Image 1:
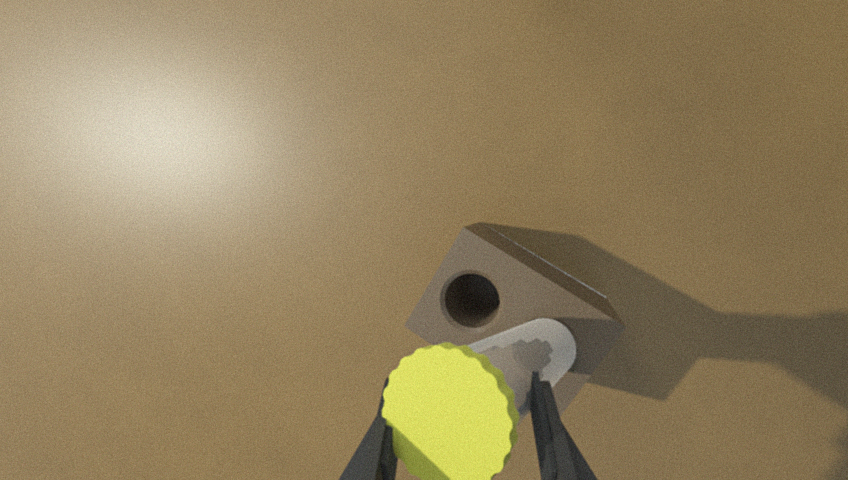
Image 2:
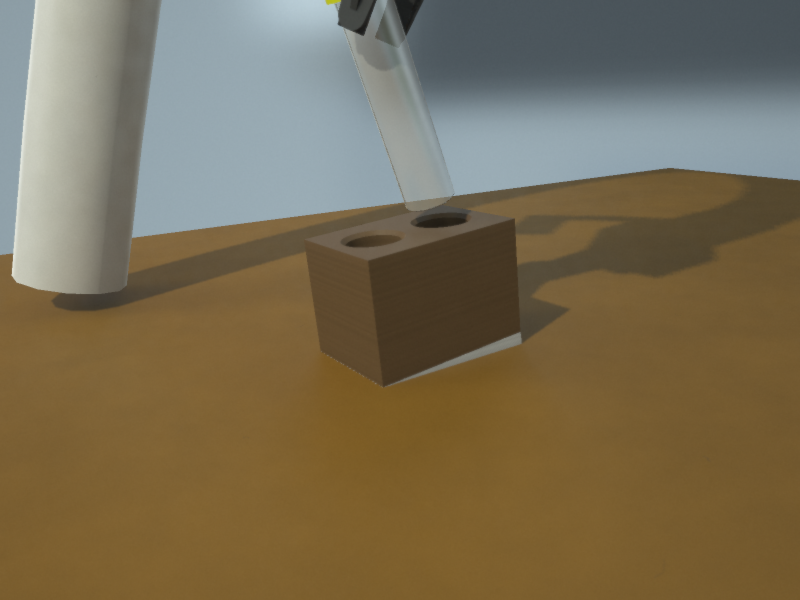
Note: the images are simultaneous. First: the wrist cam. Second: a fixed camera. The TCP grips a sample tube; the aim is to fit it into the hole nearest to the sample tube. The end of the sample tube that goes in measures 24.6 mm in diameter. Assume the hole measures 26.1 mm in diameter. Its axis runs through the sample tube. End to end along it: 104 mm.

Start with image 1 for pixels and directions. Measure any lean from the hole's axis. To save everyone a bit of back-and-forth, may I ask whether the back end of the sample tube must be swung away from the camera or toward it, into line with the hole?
Away
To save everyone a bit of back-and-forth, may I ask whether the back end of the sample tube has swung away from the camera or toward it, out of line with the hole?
Toward
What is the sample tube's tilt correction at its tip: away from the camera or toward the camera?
The tip needs 9.2° toward the camera.
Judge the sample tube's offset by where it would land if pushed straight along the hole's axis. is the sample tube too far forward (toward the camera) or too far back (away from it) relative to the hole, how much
too far forward, 4.5 mm
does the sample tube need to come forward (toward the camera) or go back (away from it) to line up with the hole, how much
back, 4.5 mm
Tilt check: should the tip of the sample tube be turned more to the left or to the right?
left
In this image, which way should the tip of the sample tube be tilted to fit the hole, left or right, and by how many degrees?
Left, 12.3 degrees
